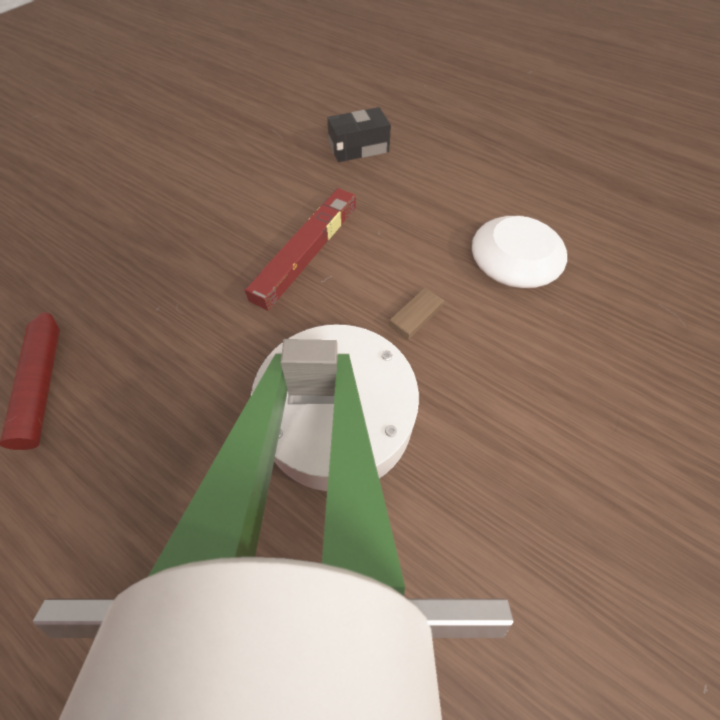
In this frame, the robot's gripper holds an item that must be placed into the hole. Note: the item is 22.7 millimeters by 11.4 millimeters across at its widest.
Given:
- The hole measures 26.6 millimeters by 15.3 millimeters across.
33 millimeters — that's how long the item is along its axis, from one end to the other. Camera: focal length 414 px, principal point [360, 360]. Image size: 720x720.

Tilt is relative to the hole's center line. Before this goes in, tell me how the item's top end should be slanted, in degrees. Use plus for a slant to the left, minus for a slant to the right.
+2°

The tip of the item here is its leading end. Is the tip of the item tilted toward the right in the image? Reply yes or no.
no

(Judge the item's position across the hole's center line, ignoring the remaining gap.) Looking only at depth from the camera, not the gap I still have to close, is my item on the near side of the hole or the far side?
It's on the near side.

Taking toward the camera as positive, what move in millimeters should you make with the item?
-1.5 mm
